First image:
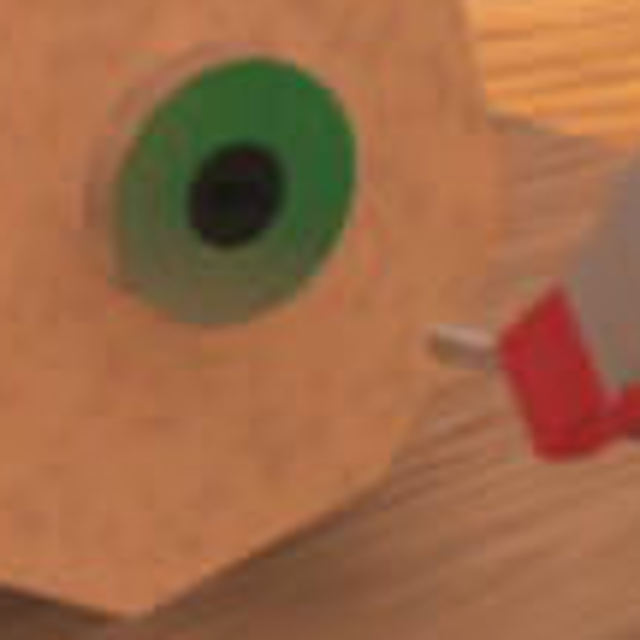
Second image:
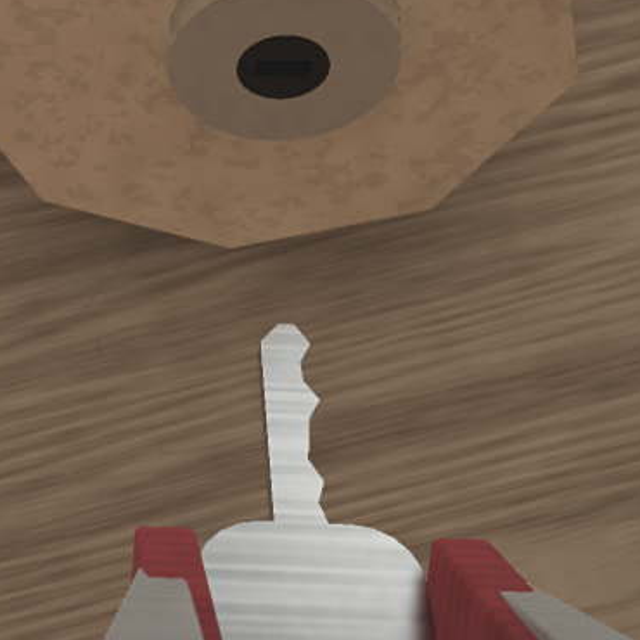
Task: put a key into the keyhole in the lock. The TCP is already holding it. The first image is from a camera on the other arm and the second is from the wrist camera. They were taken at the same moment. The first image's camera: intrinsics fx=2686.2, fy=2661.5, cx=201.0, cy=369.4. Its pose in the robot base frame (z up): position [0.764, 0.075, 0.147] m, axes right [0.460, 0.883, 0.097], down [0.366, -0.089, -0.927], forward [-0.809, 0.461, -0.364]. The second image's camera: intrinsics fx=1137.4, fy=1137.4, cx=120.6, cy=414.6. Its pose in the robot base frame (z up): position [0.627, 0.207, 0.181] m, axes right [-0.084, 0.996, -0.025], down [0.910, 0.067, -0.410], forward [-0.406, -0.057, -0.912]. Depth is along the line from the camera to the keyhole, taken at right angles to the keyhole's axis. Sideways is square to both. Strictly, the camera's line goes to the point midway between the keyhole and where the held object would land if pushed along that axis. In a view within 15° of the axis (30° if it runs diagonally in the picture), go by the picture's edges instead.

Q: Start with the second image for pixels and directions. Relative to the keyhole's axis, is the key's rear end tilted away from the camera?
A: No
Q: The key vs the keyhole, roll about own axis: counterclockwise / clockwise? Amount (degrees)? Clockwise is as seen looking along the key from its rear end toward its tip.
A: Clockwise, 4 degrees
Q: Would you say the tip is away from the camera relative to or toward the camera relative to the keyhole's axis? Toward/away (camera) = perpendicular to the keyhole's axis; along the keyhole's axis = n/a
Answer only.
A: Away
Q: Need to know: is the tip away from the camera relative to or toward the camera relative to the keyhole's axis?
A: Away
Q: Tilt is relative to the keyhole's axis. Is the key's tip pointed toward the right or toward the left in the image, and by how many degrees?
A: Toward the left, 3°
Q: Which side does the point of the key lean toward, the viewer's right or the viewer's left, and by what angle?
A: The viewer's left, 3°
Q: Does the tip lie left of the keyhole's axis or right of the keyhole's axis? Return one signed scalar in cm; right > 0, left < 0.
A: 0.0
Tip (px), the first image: (434, 338)
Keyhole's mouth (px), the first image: (236, 195)
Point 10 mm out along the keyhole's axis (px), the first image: (283, 223)
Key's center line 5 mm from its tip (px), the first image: (465, 346)
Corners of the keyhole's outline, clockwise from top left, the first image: (208, 184), (266, 179), (263, 206), (205, 211)
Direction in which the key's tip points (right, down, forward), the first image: [-0.53, -0.16, 0.83]
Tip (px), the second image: (284, 330)
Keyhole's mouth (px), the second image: (283, 68)
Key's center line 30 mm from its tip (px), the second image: (304, 542)
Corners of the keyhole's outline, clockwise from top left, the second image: (256, 59), (311, 60), (308, 76), (254, 75)
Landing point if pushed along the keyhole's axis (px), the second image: (280, 78)
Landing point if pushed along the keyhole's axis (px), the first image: (232, 213)
